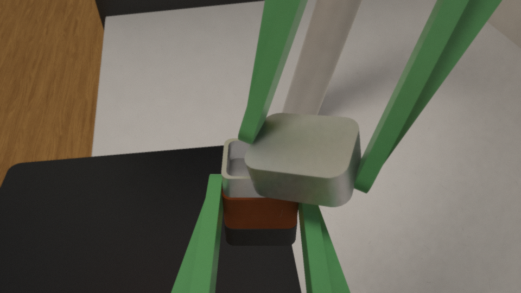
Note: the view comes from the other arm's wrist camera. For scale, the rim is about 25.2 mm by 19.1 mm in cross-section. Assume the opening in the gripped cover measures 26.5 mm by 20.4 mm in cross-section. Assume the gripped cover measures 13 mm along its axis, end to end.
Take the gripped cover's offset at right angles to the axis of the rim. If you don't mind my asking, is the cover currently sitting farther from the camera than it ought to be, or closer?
closer

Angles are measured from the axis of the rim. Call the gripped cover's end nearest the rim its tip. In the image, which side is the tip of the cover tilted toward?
Right

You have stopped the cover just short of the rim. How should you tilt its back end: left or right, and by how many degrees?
Right, 12°

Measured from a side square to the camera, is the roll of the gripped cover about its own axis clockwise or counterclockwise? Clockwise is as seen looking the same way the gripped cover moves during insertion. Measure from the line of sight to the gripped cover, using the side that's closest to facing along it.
clockwise

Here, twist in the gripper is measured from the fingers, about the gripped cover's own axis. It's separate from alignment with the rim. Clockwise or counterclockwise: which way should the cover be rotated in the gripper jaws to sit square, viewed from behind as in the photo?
Clockwise

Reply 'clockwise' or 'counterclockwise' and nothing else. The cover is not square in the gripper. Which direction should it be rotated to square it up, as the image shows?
clockwise

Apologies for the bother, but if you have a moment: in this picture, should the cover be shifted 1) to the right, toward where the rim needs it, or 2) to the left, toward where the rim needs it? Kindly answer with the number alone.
2

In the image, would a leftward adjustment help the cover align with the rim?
Yes

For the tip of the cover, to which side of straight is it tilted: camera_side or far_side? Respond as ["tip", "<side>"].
["tip", "far_side"]

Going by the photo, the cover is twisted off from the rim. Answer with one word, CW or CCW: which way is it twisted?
CW

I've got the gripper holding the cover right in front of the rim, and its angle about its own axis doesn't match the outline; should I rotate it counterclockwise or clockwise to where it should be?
Rotate it 21° counterclockwise.

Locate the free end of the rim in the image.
[260, 157]

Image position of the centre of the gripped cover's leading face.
[307, 171]

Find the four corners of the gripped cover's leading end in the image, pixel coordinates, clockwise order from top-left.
[274, 140], [364, 149], [348, 210], [249, 195]

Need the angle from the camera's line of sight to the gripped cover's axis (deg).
43 degrees

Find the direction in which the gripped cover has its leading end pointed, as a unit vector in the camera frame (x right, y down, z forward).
[0.22, 0.71, 0.67]

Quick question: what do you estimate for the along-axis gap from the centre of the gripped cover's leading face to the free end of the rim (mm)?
3.8 mm

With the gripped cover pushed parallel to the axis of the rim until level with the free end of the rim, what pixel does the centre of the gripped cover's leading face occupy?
[306, 180]
